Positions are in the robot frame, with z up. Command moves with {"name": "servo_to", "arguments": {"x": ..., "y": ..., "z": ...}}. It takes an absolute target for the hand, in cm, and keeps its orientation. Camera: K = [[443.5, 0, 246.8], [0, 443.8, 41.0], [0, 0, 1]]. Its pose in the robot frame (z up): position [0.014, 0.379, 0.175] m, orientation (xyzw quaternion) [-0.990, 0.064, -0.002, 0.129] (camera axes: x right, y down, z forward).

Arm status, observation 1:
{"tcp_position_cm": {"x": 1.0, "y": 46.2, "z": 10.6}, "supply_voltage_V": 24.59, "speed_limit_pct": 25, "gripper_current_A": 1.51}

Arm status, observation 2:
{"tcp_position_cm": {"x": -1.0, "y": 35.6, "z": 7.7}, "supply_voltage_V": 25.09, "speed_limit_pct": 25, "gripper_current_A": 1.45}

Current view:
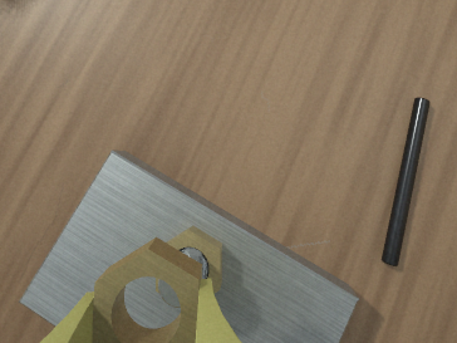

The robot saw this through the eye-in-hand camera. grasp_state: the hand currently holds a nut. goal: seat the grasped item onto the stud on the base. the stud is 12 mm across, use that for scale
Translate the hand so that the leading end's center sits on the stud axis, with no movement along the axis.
{"name": "servo_to", "arguments": {"x": -1.0, "y": 35.1, "z": 7.7}}
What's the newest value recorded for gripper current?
1.45 A
